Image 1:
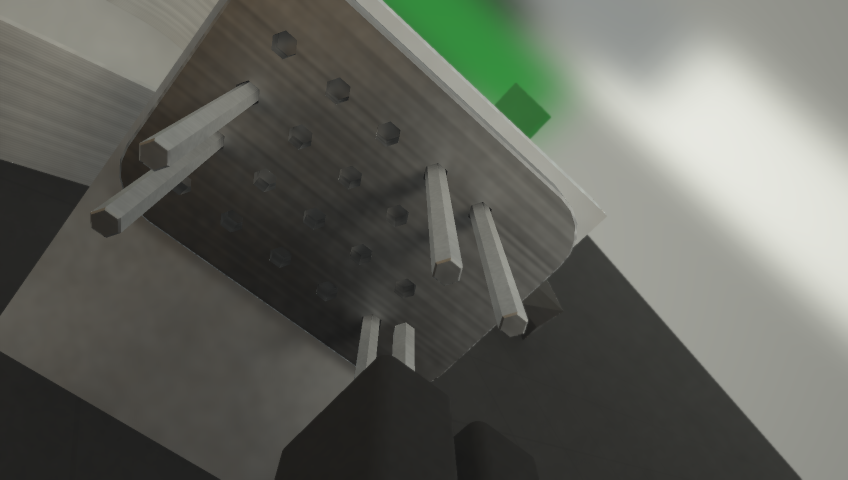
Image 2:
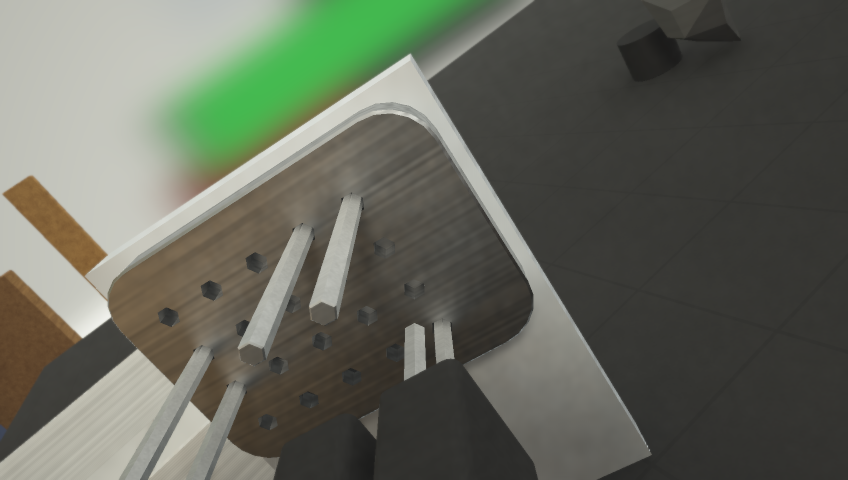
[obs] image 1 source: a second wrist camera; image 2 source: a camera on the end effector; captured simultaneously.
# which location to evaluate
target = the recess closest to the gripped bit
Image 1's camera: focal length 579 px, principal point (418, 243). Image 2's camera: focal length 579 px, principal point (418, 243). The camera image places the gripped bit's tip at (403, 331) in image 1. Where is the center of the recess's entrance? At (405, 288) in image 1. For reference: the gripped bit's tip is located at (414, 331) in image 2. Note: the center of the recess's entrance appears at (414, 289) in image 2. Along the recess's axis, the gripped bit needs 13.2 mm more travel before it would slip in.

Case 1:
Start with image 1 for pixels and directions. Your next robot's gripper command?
It's lined up and straight, so guide it straight in.
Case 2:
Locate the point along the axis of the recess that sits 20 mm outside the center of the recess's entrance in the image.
(403, 357)
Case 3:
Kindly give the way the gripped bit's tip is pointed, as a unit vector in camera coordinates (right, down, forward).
[-0.01, -0.41, 0.91]
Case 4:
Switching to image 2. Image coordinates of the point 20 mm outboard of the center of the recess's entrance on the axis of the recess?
(414, 358)
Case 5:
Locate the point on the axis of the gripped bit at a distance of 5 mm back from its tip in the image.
(415, 351)
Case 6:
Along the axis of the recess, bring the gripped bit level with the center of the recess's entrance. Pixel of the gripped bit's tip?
(414, 289)
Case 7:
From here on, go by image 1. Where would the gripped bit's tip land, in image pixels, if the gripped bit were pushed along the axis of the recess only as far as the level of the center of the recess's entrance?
(404, 289)
